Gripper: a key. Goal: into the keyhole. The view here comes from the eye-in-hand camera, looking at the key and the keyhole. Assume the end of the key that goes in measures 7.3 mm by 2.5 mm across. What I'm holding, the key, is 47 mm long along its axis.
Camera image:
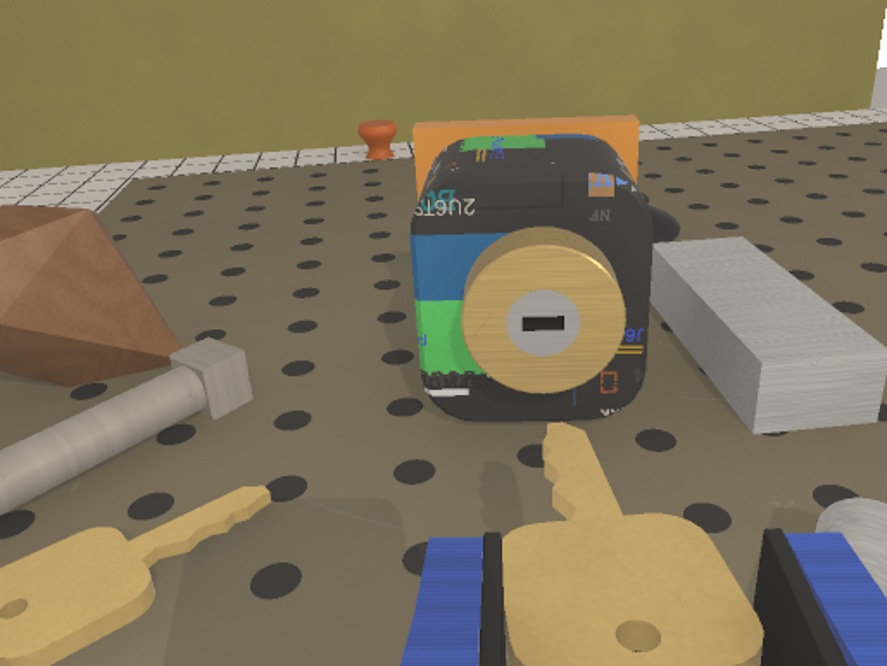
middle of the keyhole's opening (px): (543, 323)
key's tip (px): (554, 430)
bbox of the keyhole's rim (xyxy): [522, 315, 564, 331]
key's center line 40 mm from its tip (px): (631, 634)
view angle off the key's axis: 30°
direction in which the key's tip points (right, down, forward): [-0.09, -0.33, 0.94]
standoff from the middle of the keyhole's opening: 33.7 mm
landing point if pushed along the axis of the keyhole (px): (543, 327)
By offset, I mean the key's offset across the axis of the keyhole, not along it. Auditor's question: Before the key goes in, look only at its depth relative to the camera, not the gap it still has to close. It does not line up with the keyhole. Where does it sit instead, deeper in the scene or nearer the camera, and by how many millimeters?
Deeper in the scene, 0.8 mm
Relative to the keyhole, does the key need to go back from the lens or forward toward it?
Forward toward the lens, 0.8 mm.
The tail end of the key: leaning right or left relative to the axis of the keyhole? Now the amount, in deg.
right, 7°
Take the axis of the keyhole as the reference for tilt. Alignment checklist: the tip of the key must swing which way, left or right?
right
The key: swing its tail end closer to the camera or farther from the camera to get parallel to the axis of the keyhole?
farther
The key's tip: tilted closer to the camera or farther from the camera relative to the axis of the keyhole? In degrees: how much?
farther, 5°
